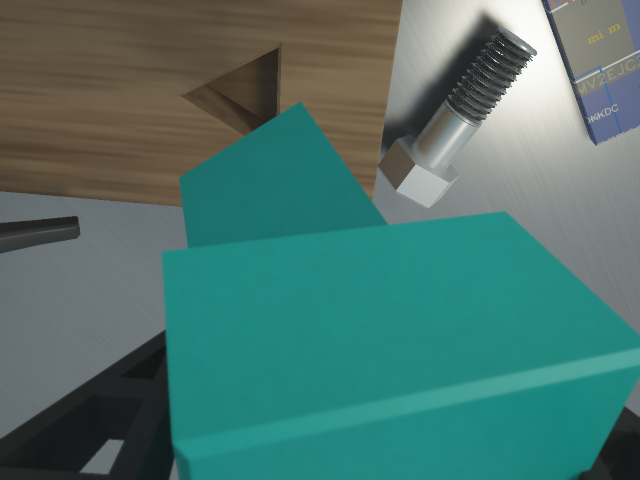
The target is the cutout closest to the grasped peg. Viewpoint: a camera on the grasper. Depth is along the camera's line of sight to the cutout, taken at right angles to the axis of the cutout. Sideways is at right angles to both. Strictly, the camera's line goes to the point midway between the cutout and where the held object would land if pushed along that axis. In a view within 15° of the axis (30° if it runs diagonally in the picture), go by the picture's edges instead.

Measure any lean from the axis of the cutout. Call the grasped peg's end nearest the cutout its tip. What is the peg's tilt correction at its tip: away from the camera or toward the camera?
The tip needs 8° toward the camera.
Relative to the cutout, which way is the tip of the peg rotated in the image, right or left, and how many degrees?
Left, 16 degrees
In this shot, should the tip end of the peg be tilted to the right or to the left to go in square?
It should be tilted to the right.
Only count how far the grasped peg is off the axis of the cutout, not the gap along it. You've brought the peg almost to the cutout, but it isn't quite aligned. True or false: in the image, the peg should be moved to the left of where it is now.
True
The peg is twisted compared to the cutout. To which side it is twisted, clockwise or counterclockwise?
Counterclockwise
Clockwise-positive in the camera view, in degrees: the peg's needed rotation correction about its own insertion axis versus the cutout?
2°
